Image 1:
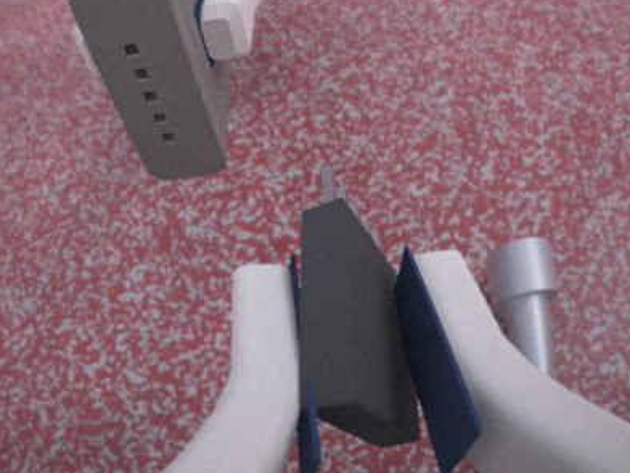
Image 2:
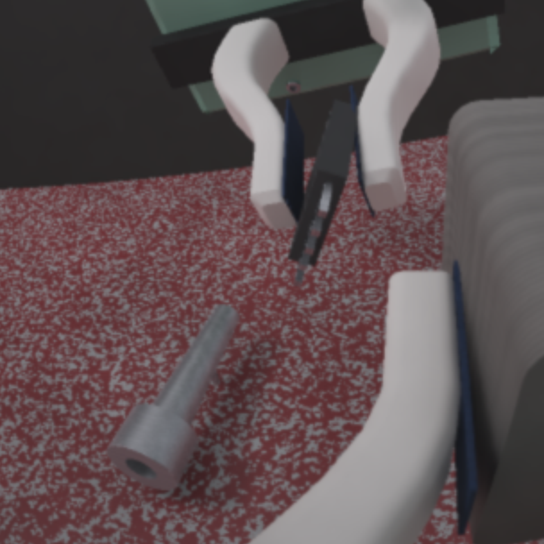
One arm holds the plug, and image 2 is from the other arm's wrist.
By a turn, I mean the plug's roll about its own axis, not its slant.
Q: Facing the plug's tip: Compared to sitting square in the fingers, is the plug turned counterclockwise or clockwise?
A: clockwise
